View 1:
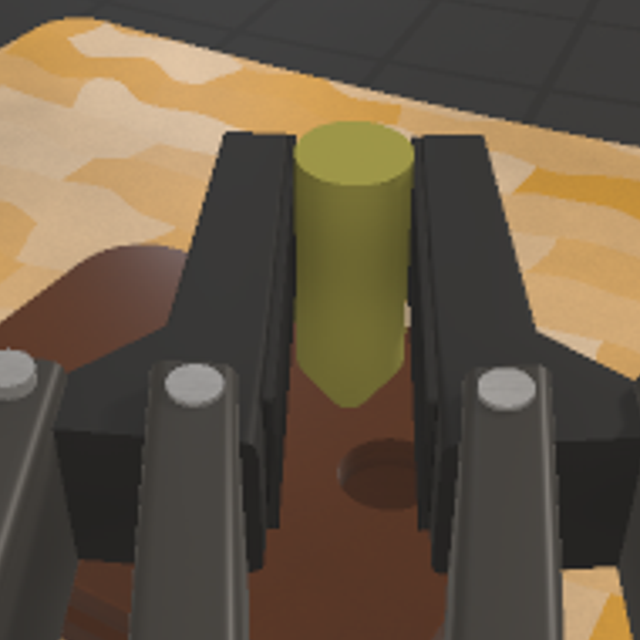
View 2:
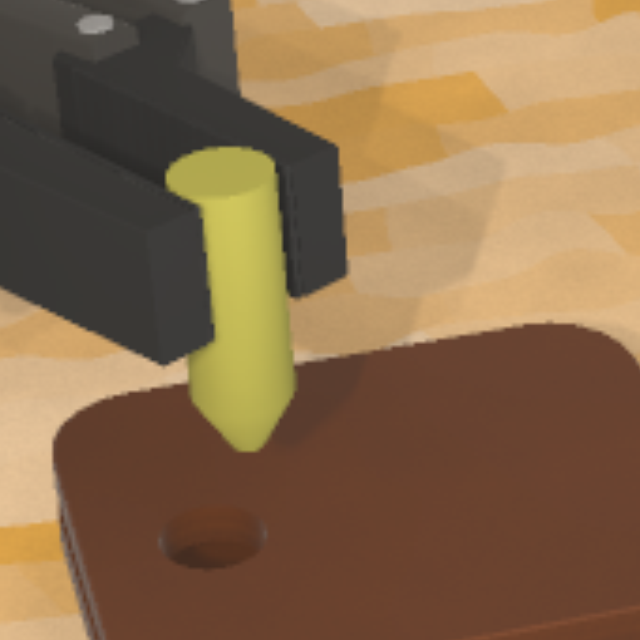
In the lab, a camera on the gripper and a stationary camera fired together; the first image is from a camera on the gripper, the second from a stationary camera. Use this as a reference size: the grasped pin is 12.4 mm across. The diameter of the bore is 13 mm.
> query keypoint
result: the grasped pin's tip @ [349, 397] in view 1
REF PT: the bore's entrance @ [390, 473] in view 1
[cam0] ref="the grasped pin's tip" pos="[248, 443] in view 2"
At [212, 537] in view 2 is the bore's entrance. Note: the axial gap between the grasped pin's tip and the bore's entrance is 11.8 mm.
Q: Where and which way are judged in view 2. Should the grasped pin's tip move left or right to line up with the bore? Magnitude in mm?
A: 5 mm left
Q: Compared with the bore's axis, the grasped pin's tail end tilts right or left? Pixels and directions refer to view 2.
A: Left
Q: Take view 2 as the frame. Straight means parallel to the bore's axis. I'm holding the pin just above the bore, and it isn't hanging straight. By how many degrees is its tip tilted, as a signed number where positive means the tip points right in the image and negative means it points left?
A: 2°
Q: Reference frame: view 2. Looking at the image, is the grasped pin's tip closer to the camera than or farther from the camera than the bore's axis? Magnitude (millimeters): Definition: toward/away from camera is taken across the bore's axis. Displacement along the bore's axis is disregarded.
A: 2 mm farther
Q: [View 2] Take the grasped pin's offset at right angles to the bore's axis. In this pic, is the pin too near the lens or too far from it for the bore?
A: Too far
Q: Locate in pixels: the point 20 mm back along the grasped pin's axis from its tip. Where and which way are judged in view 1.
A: [351, 271]
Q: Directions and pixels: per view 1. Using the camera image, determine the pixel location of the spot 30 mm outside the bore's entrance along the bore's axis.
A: [397, 289]
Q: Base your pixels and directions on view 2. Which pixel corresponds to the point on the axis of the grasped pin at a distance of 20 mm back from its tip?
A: [233, 297]
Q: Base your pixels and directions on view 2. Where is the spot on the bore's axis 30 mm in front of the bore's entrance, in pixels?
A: [196, 324]
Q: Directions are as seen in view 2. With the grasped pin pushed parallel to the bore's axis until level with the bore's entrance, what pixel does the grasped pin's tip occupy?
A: [254, 524]
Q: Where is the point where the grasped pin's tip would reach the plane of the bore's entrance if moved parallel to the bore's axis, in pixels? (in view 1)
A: [348, 464]
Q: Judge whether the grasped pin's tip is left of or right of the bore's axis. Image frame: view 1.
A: Left
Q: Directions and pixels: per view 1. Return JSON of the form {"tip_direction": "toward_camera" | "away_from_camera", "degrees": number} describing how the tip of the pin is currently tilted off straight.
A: {"tip_direction": "away_from_camera", "degrees": 2}
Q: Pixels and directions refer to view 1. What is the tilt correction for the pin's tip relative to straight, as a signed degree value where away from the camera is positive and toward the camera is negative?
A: -2°
